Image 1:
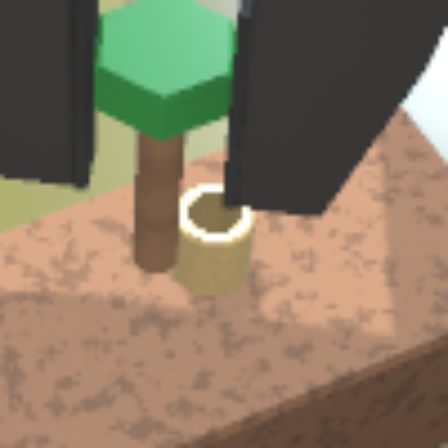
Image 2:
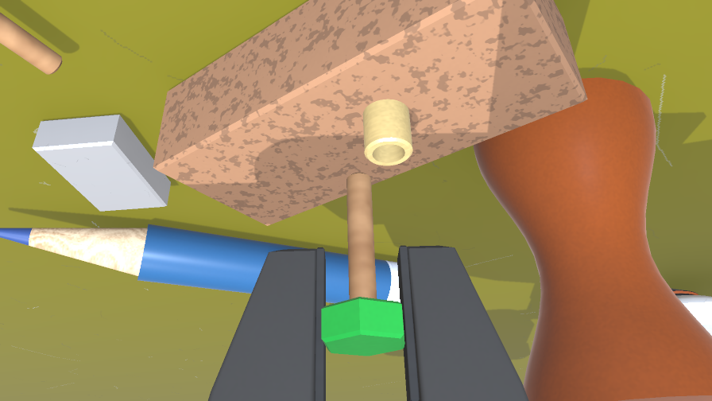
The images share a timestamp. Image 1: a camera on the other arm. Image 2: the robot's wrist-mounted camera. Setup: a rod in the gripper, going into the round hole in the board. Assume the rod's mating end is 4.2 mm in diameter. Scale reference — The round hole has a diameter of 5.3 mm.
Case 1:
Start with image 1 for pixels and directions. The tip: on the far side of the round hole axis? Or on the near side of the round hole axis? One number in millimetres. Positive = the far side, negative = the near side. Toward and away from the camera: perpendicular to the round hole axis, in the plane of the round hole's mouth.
-6.3
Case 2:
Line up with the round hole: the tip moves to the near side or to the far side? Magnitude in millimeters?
6.3 mm to the far side
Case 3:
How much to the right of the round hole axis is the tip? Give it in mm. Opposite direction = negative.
-5.4
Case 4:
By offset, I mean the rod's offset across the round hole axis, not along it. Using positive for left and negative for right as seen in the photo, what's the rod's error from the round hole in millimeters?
+5.4 mm
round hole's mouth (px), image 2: [388, 153]
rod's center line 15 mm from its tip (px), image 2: [361, 258]
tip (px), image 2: [358, 177]
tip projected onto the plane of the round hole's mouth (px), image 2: [358, 176]
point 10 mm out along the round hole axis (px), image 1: [220, 142]
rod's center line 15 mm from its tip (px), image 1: [160, 152]
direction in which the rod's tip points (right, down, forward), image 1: [0.00, 0.62, 0.78]
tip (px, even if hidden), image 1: [154, 259]
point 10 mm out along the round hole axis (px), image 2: [392, 208]
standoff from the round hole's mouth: 0.2 mm
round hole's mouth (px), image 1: [214, 212]
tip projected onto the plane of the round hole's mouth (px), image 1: [154, 260]
